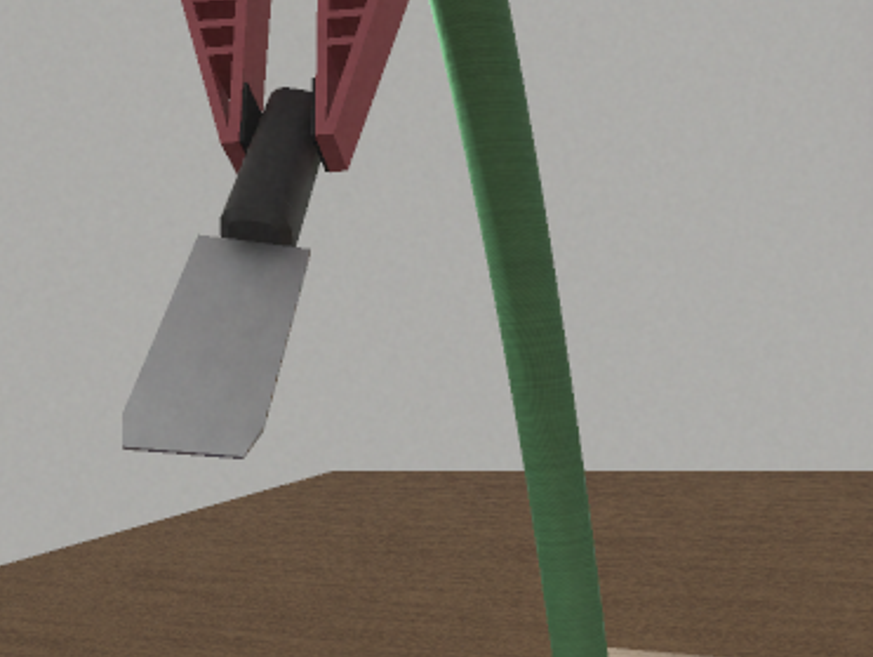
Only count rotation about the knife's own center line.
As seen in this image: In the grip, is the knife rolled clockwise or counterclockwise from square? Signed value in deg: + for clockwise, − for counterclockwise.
+14

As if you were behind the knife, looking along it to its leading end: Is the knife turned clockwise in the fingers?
No

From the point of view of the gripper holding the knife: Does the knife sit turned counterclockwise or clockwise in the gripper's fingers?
Counterclockwise
